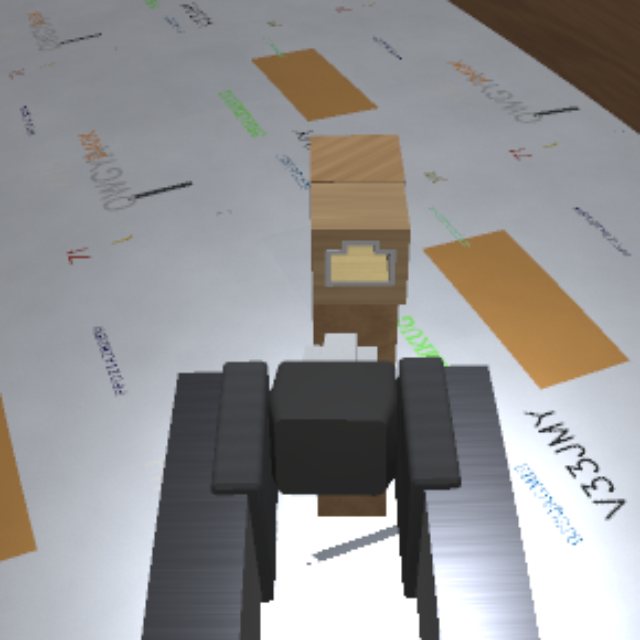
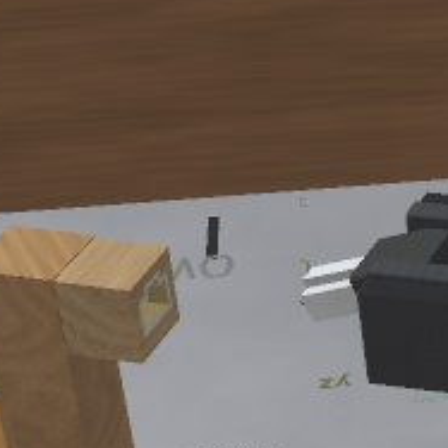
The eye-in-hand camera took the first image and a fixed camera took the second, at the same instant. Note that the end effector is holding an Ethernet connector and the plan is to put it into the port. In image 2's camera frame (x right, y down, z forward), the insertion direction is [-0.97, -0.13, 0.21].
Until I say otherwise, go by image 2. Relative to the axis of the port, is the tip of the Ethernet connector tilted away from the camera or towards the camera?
Away
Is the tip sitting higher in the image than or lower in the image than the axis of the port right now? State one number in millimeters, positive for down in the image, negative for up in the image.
-6.7
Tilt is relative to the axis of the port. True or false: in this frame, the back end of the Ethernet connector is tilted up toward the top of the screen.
True
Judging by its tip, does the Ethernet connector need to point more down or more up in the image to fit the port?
up
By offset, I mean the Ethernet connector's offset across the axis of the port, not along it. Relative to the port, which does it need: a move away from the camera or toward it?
away
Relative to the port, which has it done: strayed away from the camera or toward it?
toward
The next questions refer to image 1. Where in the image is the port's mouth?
[360, 268]
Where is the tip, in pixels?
[341, 364]
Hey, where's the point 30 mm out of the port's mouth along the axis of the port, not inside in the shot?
[366, 366]
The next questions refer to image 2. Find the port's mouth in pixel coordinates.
[155, 305]
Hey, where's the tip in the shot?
[317, 295]
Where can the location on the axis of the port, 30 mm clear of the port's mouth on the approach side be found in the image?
[280, 321]
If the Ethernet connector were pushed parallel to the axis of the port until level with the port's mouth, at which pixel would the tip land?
[138, 272]
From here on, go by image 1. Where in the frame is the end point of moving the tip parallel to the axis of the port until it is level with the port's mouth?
[336, 222]
